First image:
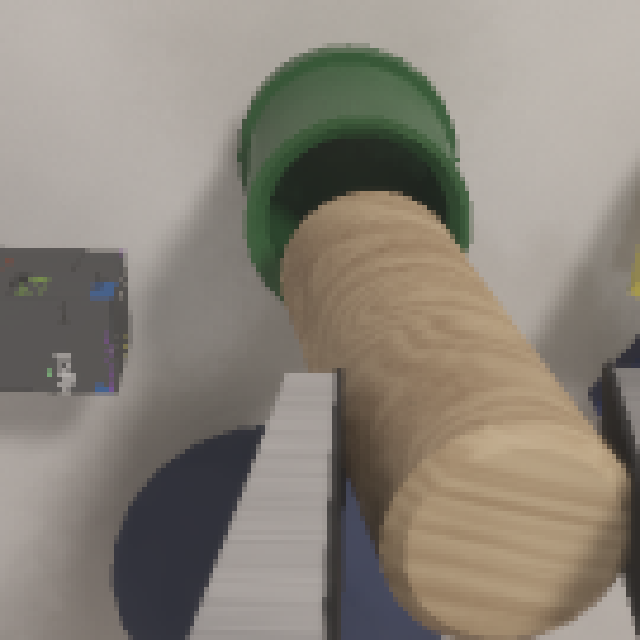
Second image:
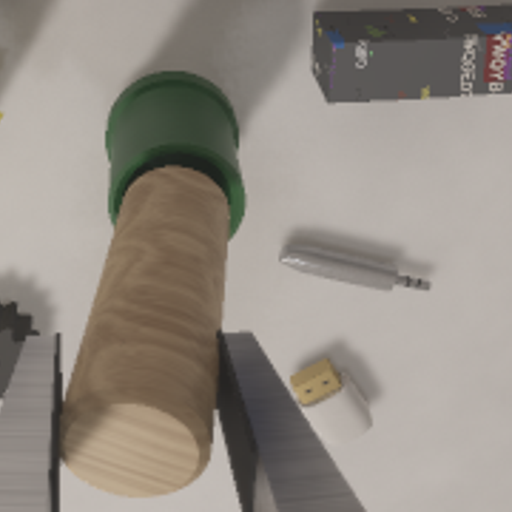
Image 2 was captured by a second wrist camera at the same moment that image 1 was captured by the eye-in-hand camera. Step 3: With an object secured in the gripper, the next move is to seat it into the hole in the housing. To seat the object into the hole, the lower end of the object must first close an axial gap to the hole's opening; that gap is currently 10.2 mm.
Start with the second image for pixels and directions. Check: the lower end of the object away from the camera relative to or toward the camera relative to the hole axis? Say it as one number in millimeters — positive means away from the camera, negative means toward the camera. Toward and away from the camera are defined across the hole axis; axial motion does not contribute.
-4.0
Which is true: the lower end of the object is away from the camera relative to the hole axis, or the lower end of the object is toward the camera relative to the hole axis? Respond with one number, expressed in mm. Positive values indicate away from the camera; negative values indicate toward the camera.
-4.0
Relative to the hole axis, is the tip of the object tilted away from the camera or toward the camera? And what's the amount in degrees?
Away, 1 deg
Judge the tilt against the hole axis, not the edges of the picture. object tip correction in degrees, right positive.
-6
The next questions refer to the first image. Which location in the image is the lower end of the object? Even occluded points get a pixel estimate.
(367, 270)
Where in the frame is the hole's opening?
(358, 224)
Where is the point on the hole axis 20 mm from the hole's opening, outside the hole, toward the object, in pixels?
(365, 266)
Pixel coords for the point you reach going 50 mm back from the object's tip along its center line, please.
(437, 402)
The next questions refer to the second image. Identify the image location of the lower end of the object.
(175, 210)
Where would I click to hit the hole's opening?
(177, 204)
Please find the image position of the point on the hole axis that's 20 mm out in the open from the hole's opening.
(179, 244)
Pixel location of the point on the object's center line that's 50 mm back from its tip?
(154, 328)
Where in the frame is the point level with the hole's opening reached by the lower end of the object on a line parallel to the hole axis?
(174, 191)
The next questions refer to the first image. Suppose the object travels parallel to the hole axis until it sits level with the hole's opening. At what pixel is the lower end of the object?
(363, 248)
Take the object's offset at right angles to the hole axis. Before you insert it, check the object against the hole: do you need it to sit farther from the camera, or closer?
Closer
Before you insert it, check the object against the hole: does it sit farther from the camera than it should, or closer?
Farther
